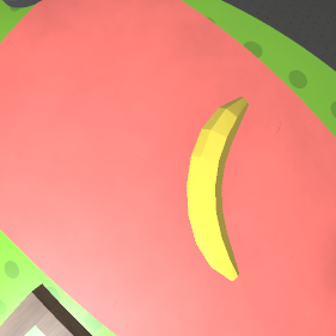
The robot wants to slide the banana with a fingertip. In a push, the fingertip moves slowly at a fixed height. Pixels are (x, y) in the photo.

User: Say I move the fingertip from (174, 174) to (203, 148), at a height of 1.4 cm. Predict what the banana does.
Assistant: It slides, and turns clockwise by about 10° (seen from above).
